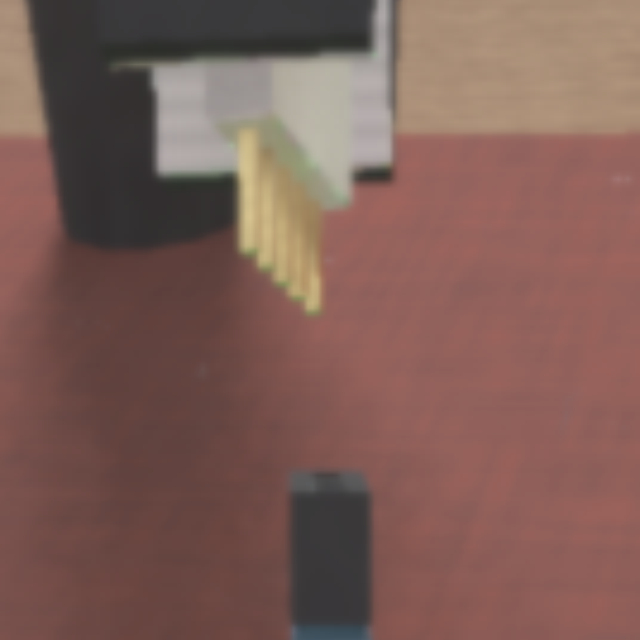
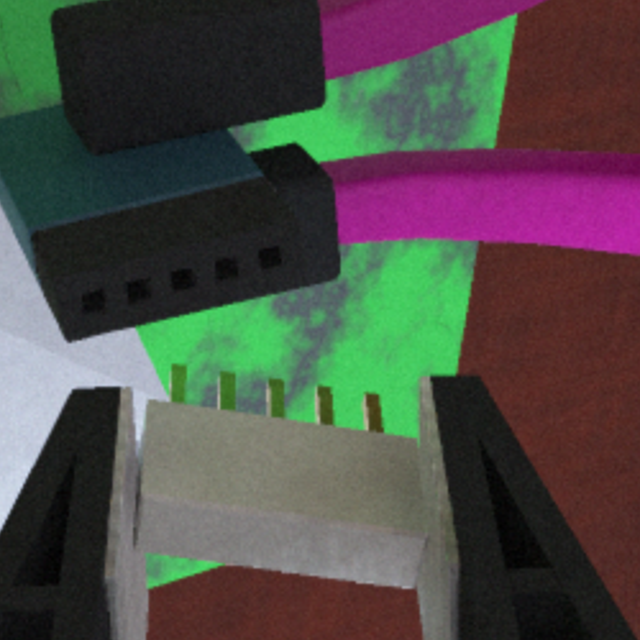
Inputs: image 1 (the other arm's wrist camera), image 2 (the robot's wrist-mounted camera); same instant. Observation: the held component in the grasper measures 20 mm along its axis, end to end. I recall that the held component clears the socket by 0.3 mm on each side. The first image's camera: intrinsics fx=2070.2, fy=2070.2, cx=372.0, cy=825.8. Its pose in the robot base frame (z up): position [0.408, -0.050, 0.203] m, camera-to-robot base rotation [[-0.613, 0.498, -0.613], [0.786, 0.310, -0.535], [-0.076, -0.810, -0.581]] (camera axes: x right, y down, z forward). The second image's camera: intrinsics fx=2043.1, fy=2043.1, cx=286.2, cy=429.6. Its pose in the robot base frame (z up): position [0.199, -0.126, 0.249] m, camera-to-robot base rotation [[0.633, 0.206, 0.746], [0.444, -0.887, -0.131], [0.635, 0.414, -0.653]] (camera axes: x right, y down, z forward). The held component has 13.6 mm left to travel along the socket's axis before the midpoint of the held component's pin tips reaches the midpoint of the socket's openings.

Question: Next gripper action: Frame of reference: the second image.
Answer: Swing the held component's back end 16° to the right and 2° toward the top of the picture, pivoting on its leading end. Twist it 17° anticlockwise, as seen from its back end. Move the held component 3 mm to the left and 3 mm toward the top of the picture. Then slide it straight in.

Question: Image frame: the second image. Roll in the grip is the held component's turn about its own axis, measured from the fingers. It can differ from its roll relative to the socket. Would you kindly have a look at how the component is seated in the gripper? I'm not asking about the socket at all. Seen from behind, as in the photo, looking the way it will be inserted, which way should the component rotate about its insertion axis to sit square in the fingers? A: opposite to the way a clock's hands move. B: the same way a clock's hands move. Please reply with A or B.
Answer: A

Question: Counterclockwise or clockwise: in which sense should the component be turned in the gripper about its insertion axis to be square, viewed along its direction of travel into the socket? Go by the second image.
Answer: Counterclockwise
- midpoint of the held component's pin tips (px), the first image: [284, 283]
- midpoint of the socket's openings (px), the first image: [328, 480]
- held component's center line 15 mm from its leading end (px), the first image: [281, 67]
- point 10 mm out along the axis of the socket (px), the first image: [327, 336]
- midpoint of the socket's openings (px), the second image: [183, 280]
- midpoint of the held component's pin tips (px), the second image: [275, 385]
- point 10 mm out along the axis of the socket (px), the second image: [218, 337]
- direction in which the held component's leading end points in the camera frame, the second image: [-0.02, -0.52, 0.85]
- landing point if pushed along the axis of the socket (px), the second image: [223, 306]
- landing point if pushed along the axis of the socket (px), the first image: [286, 484]

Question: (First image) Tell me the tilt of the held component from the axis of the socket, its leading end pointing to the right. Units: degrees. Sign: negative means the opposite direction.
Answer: 0
